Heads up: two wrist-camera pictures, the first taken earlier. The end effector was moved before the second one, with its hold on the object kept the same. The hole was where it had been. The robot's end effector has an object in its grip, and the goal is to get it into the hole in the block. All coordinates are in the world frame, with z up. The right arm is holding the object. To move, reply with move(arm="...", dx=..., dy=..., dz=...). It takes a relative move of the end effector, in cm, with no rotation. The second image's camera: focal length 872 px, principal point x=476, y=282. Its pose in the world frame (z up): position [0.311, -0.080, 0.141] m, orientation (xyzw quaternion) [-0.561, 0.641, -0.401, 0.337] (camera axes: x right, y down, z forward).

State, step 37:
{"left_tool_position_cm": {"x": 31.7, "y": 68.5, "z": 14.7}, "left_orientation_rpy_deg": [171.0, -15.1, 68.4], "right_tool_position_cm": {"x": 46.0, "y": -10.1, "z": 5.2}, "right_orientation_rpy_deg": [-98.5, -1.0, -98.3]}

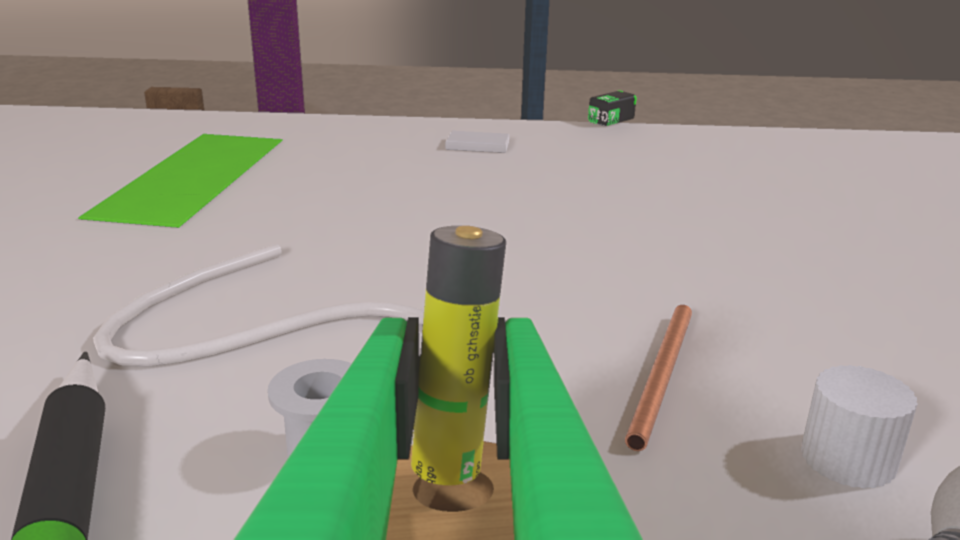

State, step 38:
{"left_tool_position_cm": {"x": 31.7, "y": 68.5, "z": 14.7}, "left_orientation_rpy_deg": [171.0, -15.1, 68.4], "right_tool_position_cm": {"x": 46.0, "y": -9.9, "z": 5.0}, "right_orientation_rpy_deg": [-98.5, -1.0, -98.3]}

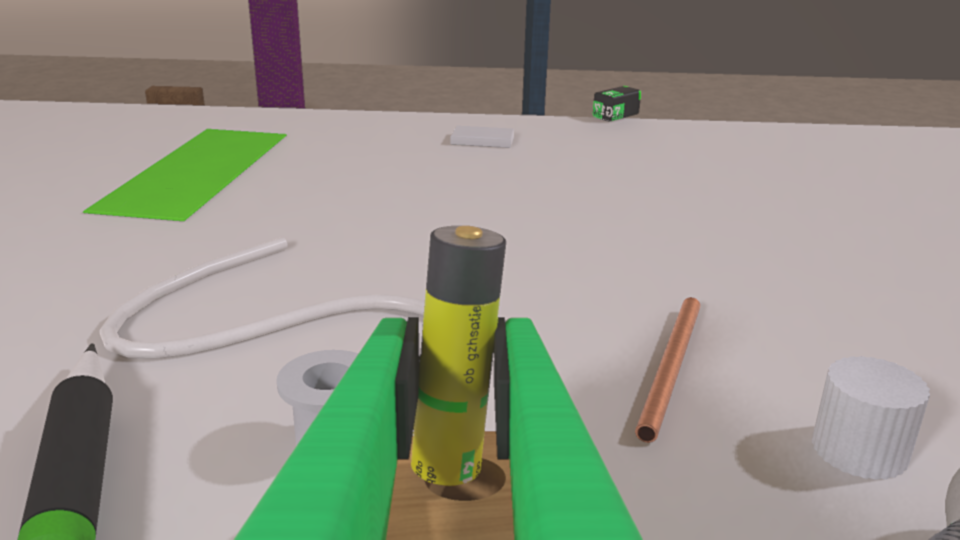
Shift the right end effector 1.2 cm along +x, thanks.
move(arm="right", dx=1.2, dy=0.0, dz=0.0)
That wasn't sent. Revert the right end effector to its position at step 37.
move(arm="right", dx=0.0, dy=-0.2, dz=0.2)
